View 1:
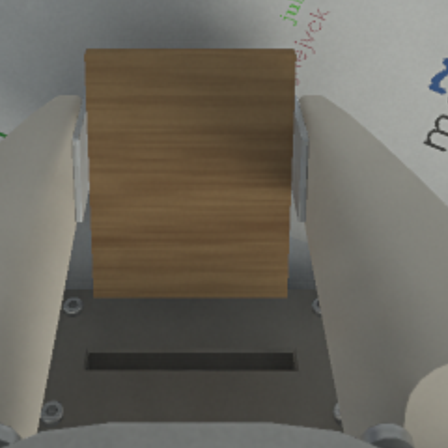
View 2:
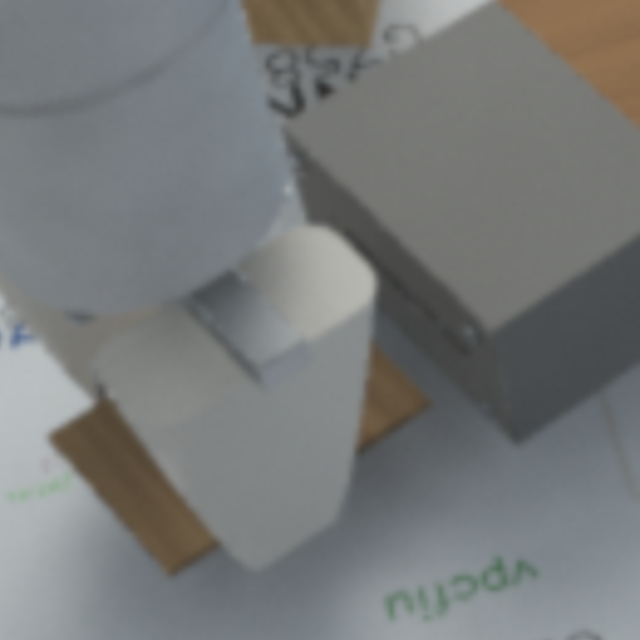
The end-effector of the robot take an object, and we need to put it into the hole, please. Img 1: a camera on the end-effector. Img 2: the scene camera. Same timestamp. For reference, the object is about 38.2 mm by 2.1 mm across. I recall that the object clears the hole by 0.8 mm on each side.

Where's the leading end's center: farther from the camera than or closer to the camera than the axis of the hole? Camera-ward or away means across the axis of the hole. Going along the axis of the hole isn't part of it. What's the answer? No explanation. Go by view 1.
Farther
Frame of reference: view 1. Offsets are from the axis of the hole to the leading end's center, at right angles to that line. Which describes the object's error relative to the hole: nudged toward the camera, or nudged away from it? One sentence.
It's nudged away from the camera.
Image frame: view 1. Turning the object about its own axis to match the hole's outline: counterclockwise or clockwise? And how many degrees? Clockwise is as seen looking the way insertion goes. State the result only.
0°
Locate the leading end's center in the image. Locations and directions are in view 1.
(190, 294)
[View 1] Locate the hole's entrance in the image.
(190, 359)
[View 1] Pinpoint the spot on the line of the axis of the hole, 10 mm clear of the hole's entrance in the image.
(190, 316)
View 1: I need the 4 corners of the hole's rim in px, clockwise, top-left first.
(88, 350), (293, 350), (295, 368), (85, 368)
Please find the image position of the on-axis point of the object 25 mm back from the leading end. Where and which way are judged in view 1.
(190, 184)
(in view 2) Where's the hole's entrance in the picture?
(401, 289)
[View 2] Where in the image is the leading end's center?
(367, 338)
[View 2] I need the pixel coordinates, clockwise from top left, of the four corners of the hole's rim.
(334, 218), (467, 349), (470, 362), (338, 232)
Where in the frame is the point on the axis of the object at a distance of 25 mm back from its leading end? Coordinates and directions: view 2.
(247, 415)
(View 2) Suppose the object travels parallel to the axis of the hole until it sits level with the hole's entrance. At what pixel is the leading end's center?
(407, 313)
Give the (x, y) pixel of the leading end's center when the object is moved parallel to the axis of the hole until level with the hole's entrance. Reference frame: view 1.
(190, 329)
